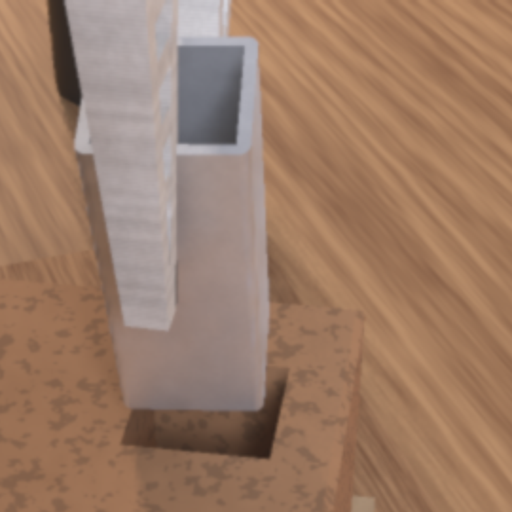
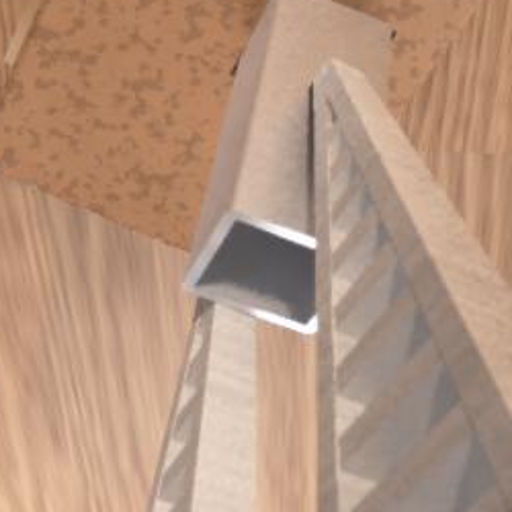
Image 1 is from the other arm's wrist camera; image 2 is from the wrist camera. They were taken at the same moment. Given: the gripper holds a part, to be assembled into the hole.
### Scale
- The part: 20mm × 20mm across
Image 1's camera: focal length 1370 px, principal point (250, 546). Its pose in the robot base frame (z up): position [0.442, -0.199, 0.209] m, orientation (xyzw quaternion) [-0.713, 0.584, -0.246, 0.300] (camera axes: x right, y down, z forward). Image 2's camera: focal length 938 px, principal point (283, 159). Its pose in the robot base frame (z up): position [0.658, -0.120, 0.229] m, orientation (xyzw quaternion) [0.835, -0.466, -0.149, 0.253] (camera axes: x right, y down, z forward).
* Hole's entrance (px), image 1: (207, 404)
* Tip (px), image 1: (197, 354)
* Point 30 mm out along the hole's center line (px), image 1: (202, 224)
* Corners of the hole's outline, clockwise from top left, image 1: (150, 354), (290, 367), (270, 459), (119, 444)
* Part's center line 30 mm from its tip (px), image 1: (180, 203)
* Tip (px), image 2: (313, 46)
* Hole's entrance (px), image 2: (311, 54)
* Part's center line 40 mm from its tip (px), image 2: (280, 233)
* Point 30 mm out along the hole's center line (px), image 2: (313, 149)
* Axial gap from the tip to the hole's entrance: 6 mm
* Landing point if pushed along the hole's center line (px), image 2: (313, 30)
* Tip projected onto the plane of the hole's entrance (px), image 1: (198, 386)

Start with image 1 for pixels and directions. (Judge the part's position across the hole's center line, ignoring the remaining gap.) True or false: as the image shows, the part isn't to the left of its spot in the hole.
False

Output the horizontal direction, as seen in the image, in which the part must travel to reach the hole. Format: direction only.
right

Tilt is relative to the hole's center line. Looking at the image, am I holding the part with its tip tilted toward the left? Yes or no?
No

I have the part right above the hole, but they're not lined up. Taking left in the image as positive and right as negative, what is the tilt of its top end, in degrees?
3°

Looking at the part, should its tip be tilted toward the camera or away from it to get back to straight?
toward

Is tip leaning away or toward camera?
away

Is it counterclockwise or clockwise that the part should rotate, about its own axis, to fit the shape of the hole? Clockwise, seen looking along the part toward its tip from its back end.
Clockwise

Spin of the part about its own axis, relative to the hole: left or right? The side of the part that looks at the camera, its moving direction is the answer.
Right

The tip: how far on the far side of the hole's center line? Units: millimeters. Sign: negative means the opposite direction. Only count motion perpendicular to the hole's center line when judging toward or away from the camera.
4

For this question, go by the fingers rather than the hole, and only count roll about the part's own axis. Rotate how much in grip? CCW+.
-5°

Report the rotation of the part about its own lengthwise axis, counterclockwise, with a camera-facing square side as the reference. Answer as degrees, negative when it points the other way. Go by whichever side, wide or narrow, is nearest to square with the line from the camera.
-9
